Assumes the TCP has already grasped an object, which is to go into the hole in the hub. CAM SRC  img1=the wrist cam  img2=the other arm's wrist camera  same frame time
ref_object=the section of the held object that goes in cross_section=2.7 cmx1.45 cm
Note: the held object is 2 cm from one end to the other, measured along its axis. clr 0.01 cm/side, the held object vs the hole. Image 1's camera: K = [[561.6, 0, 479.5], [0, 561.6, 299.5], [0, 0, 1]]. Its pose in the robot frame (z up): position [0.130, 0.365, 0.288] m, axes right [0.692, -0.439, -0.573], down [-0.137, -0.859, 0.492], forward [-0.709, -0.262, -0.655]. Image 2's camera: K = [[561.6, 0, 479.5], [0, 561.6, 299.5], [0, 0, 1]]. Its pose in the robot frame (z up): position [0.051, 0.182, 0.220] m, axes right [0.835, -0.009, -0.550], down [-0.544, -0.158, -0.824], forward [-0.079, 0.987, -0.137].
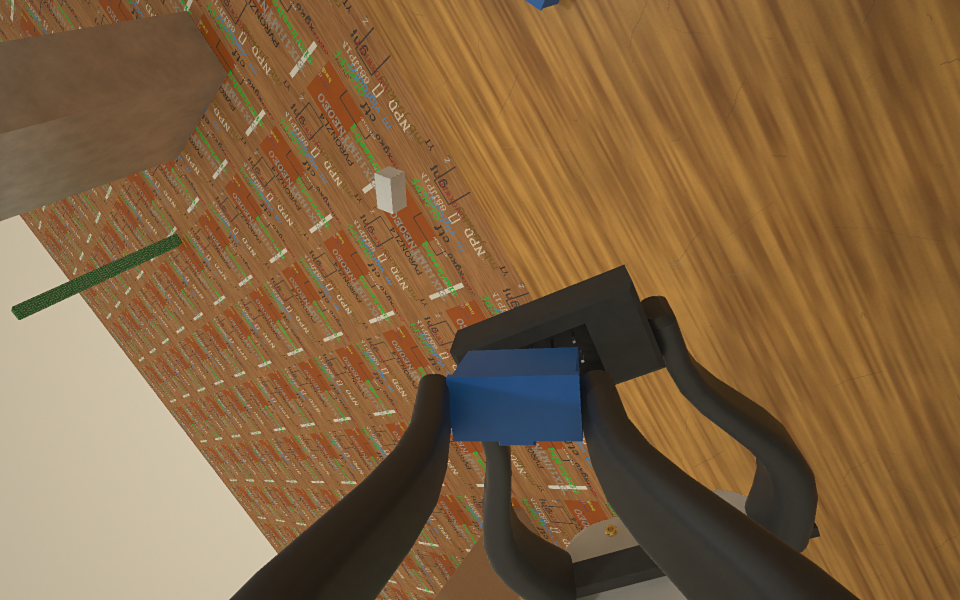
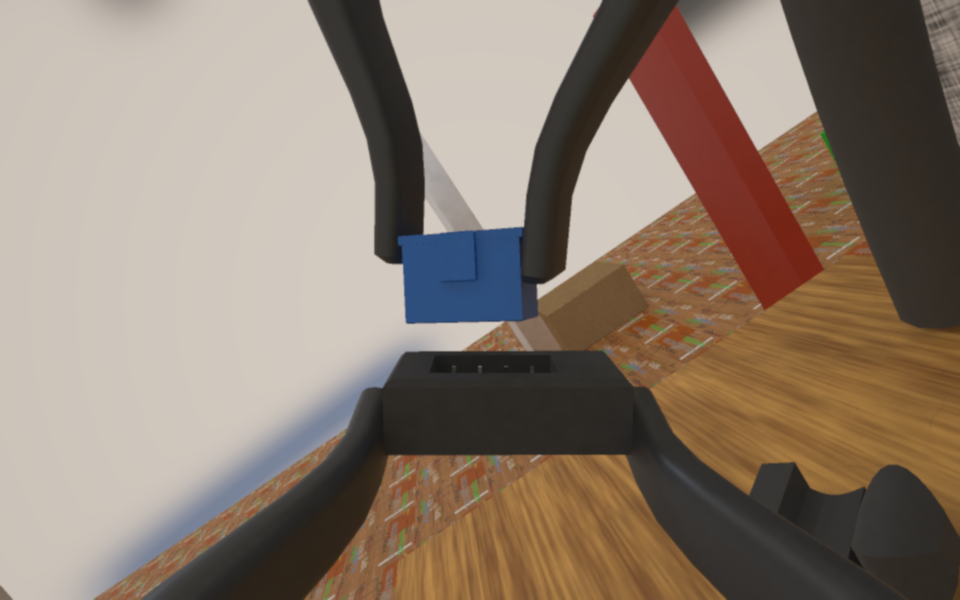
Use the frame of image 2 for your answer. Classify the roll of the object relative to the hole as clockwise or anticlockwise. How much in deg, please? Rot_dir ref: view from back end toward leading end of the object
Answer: clockwise, 18°
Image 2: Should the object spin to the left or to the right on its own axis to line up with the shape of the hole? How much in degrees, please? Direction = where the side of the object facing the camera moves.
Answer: right, 18°
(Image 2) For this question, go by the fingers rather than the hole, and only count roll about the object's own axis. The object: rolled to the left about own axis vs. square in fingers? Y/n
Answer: no
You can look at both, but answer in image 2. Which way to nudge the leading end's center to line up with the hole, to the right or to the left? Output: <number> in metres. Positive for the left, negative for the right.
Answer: -0.004
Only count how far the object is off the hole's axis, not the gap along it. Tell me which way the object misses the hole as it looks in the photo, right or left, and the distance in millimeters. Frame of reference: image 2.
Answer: Left, 4 millimeters
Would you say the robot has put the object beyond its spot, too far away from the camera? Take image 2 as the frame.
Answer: Yes
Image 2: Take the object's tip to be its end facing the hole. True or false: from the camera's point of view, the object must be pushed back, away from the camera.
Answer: False
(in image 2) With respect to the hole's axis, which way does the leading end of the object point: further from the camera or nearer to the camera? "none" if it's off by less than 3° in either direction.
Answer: nearer
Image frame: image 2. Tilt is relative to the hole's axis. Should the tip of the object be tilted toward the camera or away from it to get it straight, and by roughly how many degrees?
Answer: Away from the camera, 8°
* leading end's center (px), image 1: [524, 376]
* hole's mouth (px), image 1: [546, 365]
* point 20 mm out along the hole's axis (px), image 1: [547, 404]
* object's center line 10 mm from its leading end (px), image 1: [519, 392]
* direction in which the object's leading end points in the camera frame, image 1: [0.20, -0.23, 0.95]
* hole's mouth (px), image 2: [493, 363]
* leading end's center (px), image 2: [473, 320]
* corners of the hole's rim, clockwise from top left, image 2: [435, 355], [550, 354], [558, 372], [428, 373]
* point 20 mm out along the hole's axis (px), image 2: [492, 274]
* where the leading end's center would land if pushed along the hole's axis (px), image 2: [473, 359]
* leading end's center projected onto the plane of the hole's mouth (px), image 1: [525, 360]
